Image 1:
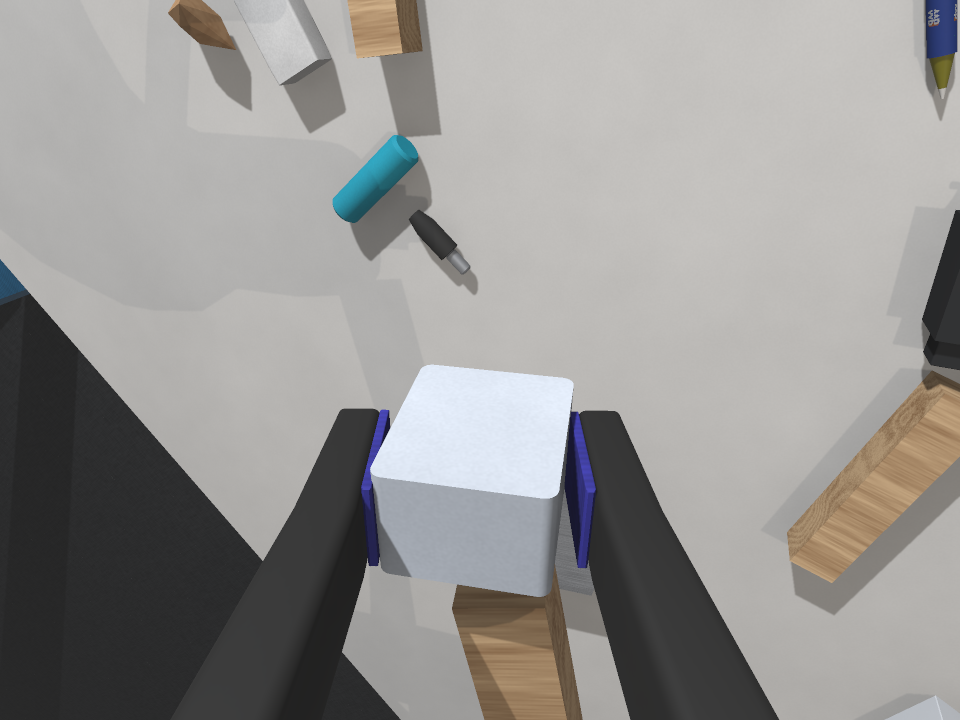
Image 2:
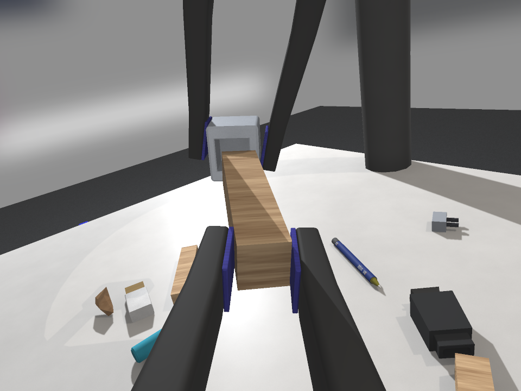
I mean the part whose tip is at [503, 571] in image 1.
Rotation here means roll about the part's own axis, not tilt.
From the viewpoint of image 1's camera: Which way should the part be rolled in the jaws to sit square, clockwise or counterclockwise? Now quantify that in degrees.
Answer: 0°
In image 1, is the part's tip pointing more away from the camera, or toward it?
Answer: Toward
